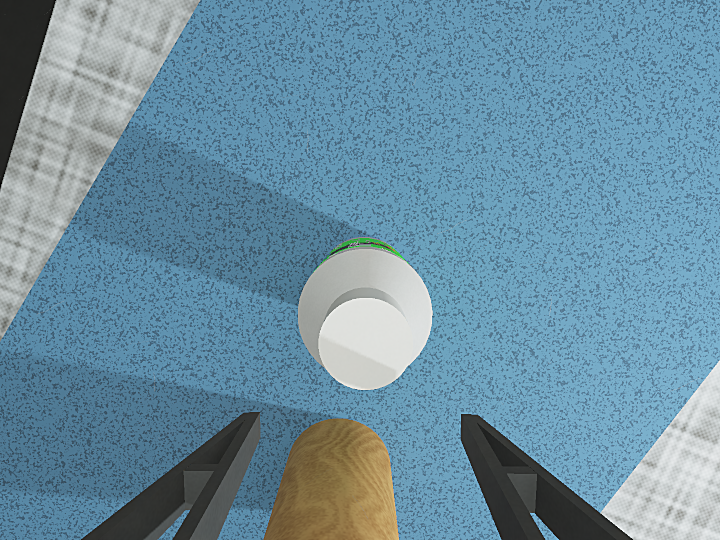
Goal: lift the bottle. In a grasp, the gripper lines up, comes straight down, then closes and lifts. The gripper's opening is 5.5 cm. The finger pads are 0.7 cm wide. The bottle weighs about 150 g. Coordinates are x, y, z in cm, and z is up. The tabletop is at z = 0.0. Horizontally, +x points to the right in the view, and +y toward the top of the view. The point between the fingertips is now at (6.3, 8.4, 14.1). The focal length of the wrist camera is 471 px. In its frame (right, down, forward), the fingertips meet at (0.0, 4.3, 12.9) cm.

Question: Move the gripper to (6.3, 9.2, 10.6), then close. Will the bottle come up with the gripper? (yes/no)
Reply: no
